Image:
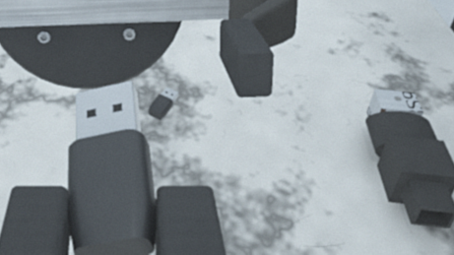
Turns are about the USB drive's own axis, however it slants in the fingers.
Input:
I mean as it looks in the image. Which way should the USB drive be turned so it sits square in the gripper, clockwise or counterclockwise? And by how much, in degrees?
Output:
Clockwise, 15.5°
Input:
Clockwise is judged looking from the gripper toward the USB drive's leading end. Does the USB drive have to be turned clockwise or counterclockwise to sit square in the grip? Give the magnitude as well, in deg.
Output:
Clockwise, 15.5°
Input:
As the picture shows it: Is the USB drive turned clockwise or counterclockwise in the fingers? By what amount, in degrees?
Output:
Counterclockwise, 15.5°
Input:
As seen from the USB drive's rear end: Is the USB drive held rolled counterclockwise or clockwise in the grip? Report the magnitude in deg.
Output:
Counterclockwise, 15.5°
